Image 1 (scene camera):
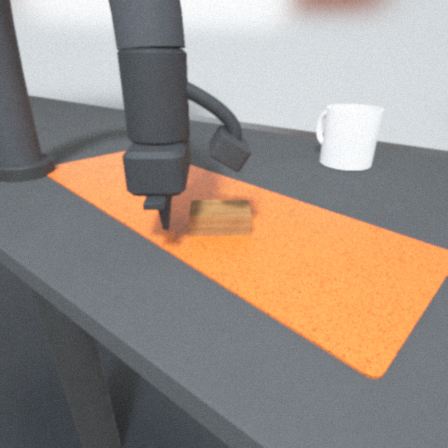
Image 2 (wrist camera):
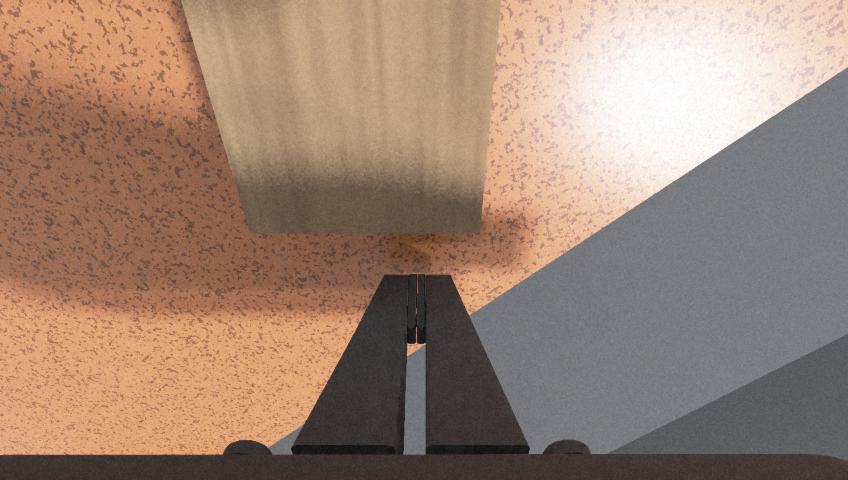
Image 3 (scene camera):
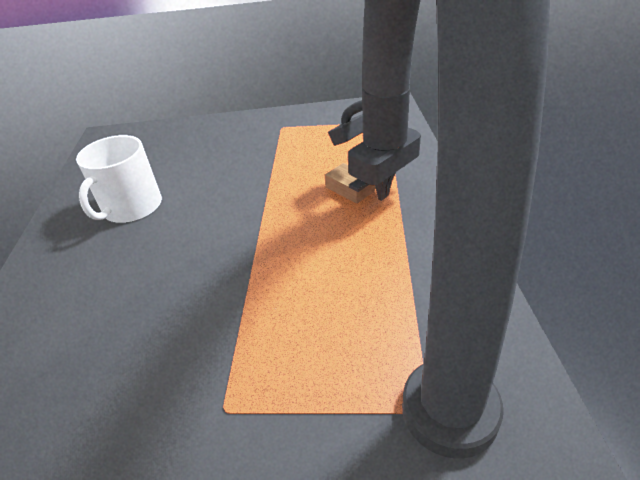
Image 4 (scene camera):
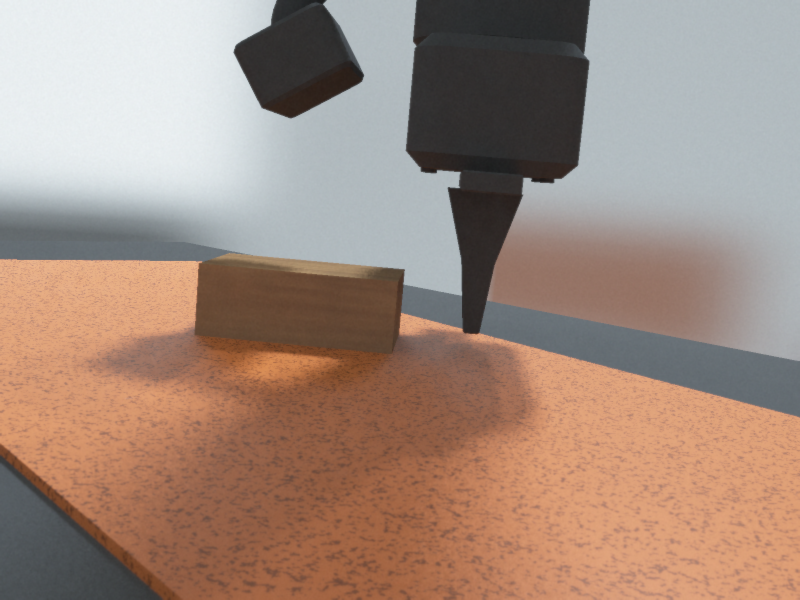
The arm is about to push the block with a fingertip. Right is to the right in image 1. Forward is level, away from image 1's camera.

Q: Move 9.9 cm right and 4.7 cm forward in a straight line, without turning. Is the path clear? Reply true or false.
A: false
